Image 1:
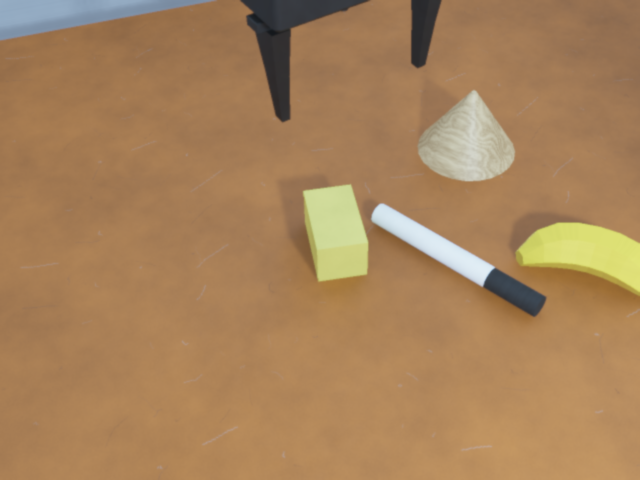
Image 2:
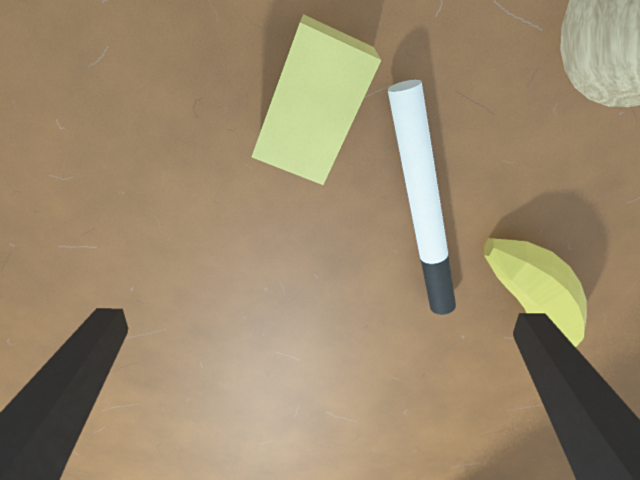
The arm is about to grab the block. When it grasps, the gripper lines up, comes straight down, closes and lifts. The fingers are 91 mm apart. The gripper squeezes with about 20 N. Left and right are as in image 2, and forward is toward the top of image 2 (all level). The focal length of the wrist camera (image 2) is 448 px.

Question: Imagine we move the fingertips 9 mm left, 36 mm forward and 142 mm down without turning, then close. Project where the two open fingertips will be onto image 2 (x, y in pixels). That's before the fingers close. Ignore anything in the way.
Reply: (204, 52) and (401, 53)

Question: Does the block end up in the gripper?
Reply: Yes.

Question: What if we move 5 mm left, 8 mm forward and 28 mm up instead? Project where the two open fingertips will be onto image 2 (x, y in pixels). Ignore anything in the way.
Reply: (20, 395) and (554, 402)

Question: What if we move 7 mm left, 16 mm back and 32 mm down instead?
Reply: (155, 288) and (445, 291)

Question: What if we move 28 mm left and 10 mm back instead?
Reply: (22, 347) and (393, 351)

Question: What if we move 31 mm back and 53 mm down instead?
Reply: (198, 285) and (444, 287)
